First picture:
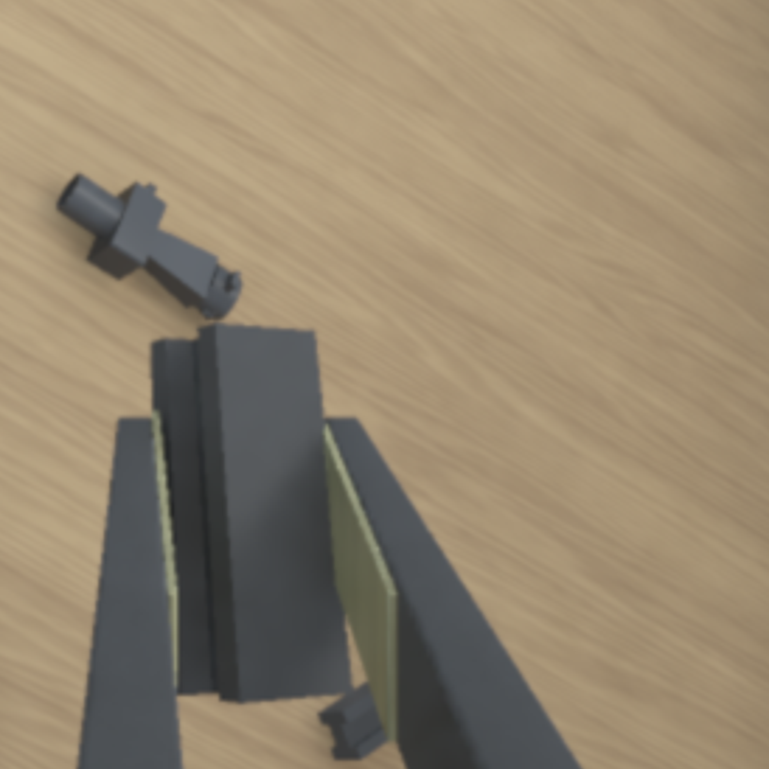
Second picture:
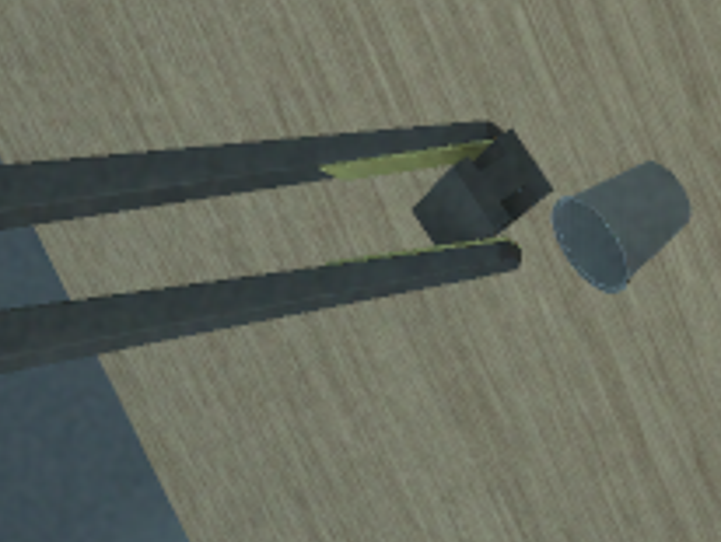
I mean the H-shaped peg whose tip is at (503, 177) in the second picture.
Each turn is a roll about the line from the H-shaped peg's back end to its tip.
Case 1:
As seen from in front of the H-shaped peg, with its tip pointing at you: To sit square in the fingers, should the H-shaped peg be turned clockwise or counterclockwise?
Clockwise
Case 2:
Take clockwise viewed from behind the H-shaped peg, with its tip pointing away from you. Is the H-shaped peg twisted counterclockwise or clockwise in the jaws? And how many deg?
30 degrees clockwise
